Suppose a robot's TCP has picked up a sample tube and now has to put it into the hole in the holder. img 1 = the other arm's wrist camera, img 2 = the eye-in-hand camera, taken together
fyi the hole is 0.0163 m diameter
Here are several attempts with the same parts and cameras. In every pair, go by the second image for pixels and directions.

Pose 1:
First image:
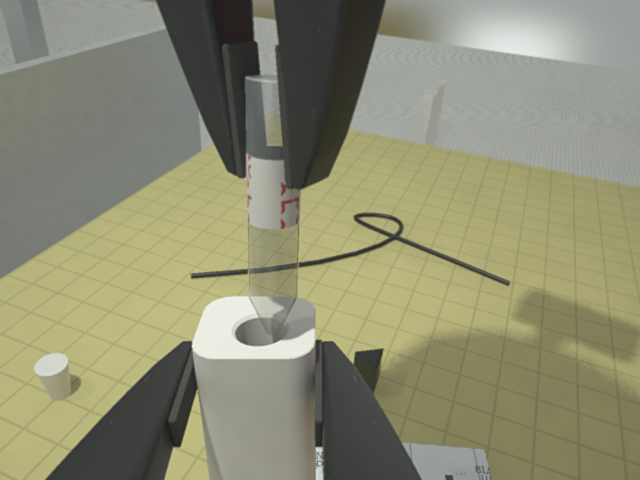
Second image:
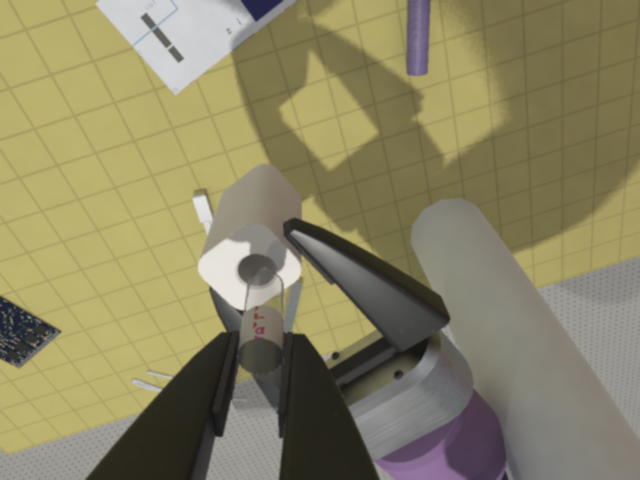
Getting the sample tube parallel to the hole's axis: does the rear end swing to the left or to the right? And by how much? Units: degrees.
Left, 1°

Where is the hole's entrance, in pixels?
[256, 271]

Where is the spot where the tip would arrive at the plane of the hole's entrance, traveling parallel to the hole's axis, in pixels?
[266, 269]

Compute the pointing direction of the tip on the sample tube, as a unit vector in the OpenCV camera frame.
[-0.06, -0.44, 0.90]

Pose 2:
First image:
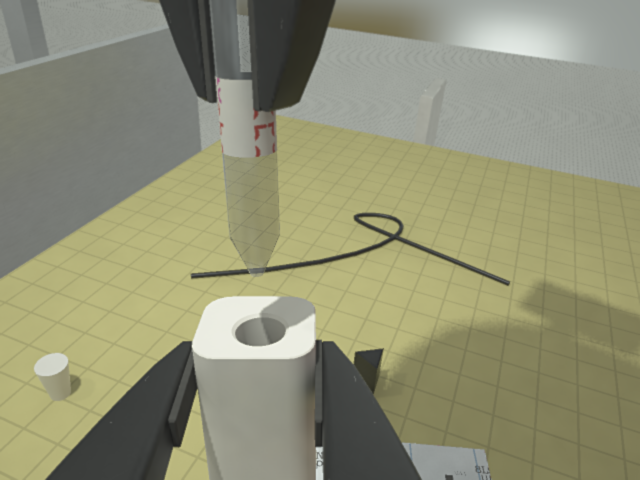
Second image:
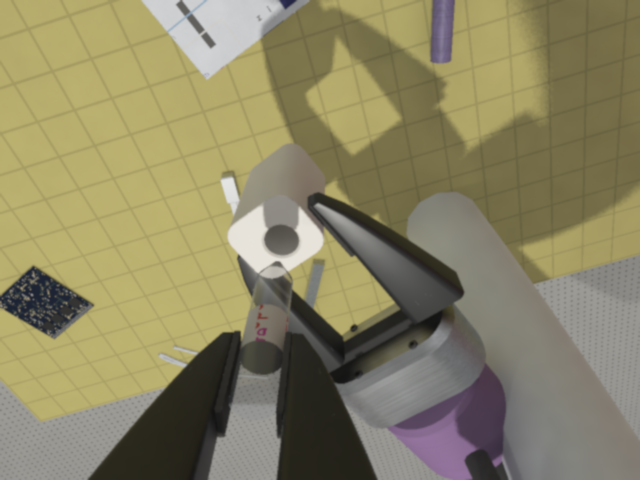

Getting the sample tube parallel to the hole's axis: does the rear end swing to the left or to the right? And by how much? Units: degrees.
0°

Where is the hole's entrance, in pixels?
[281, 241]

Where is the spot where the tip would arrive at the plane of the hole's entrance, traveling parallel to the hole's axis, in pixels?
[281, 241]

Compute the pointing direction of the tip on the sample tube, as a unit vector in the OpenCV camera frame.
[0.02, -0.49, 0.87]

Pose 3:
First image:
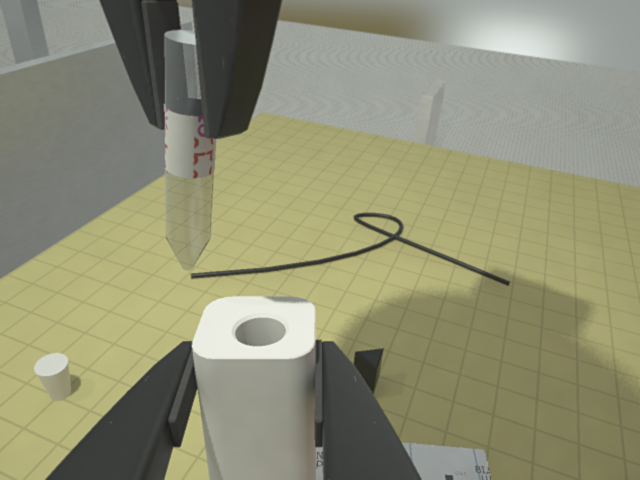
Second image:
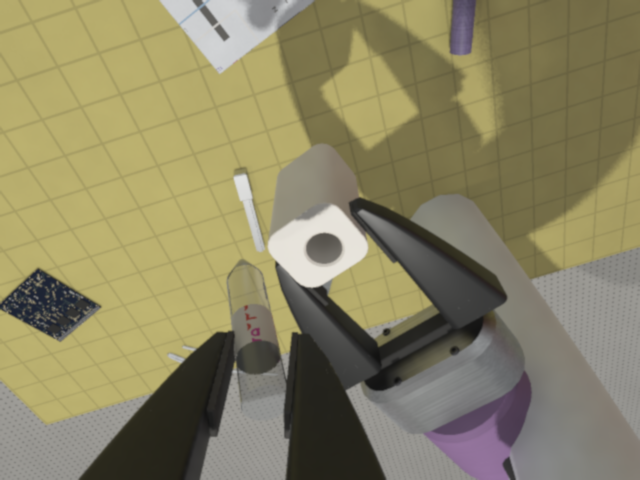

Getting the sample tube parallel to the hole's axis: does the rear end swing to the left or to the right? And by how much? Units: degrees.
Left, 12°

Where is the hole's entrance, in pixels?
[324, 249]

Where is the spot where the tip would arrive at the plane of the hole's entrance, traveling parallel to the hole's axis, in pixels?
[245, 249]

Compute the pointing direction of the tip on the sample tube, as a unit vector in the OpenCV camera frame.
[-0.22, -0.50, 0.84]
